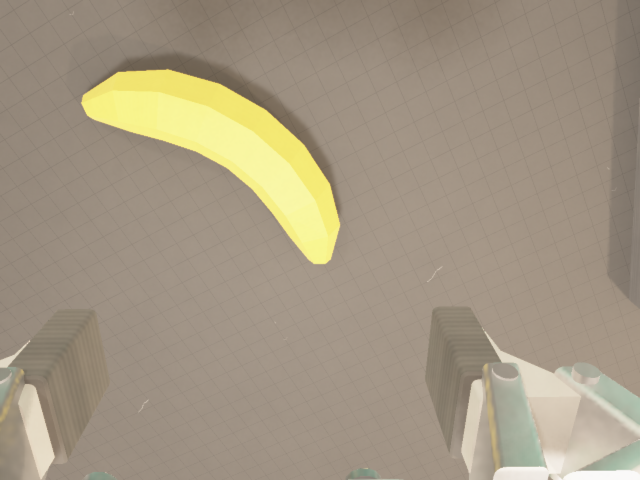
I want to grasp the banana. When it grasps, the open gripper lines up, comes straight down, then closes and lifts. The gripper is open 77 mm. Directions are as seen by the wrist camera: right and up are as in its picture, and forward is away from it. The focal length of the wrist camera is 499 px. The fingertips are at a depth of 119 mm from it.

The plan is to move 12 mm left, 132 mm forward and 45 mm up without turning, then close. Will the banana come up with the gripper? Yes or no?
Yes

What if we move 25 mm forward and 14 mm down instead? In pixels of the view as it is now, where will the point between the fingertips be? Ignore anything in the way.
(276, 375)
